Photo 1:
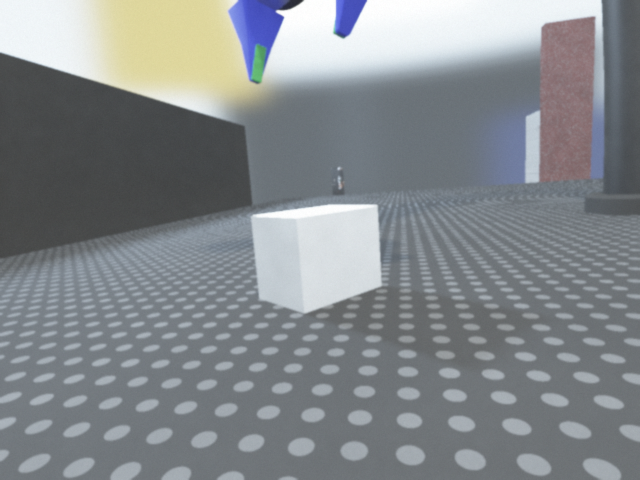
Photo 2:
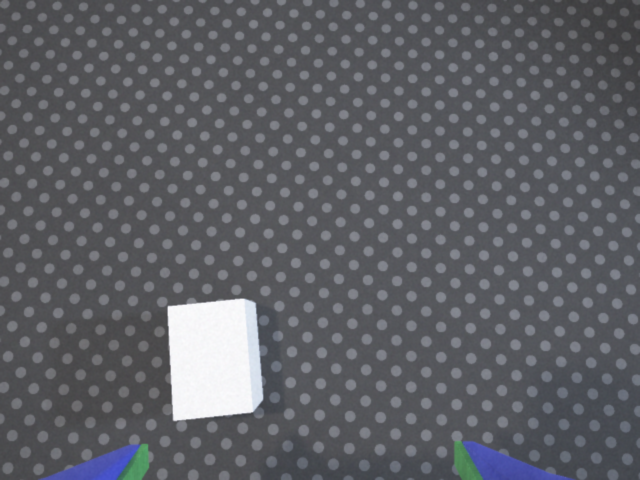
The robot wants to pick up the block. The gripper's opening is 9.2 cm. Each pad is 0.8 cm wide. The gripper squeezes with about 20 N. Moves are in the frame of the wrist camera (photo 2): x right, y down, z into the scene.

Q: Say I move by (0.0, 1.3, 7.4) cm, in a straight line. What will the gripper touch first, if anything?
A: Nothing

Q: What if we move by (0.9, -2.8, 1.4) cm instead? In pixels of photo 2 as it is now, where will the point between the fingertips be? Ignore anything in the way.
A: (329, 350)

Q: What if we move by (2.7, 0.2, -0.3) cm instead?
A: (390, 465)

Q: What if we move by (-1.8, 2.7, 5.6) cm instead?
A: (262, 460)

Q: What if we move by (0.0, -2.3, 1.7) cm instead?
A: (303, 363)
